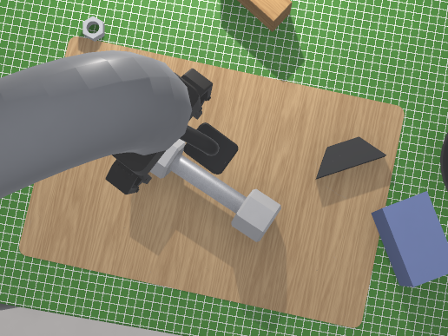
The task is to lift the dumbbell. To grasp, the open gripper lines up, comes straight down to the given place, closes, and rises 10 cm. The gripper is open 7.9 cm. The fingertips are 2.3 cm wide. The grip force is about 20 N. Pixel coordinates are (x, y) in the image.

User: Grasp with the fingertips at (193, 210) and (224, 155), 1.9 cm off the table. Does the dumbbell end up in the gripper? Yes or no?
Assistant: Yes
